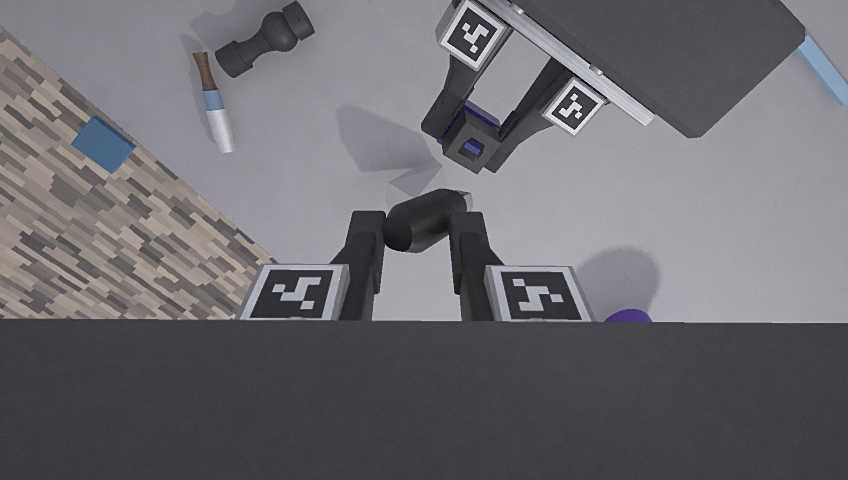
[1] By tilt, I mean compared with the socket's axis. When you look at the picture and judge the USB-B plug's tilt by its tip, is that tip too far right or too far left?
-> The tip is too far right.

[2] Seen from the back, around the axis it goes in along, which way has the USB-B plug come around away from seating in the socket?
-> Counterclockwise

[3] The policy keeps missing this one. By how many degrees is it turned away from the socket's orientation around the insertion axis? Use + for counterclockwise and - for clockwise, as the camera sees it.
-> 31°

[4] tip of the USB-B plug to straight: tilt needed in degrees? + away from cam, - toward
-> -26°

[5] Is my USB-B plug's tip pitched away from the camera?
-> Yes.

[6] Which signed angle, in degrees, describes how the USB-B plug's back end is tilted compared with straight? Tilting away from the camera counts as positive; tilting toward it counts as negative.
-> -26°

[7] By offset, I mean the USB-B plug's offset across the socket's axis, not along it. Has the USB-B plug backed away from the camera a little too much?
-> Yes

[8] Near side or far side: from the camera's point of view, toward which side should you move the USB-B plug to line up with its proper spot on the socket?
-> Near side

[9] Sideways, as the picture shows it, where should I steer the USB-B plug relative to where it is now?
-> Further right

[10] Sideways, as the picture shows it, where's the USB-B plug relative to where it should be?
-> Too far left
